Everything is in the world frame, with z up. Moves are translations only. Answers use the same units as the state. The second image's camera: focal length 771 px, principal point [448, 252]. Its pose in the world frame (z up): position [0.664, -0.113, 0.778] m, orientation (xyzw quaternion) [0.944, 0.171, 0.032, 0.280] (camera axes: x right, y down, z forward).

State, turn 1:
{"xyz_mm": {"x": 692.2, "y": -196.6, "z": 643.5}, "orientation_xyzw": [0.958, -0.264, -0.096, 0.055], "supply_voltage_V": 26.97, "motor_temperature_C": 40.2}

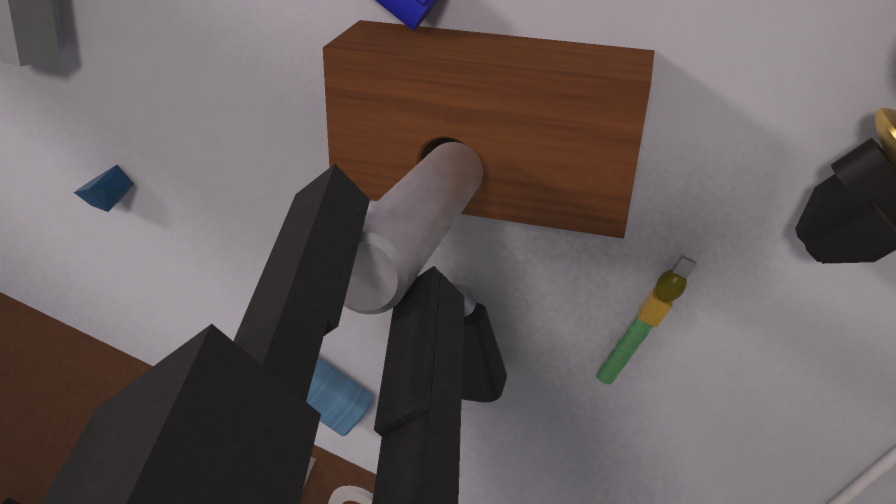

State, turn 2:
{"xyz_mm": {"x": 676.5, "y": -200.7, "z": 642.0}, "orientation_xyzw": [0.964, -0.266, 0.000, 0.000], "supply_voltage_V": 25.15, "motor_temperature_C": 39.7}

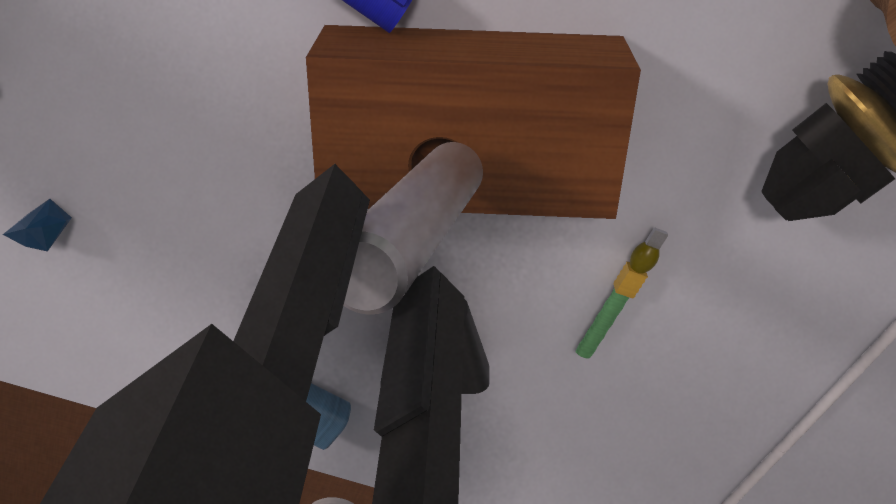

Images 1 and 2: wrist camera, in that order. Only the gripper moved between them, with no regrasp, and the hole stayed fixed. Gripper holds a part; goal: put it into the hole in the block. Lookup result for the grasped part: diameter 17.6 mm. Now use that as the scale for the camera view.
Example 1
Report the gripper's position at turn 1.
{"x": 692.2, "y": -196.6, "z": 643.5}
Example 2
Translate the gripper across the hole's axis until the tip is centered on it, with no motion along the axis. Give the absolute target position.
{"x": 673.2, "y": -205.8, "z": 642.0}
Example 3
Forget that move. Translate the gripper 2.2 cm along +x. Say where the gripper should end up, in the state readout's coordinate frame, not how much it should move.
{"x": 698.5, "y": -200.7, "z": 642.0}
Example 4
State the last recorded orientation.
[0.964, -0.266, 0.000, 0.000]
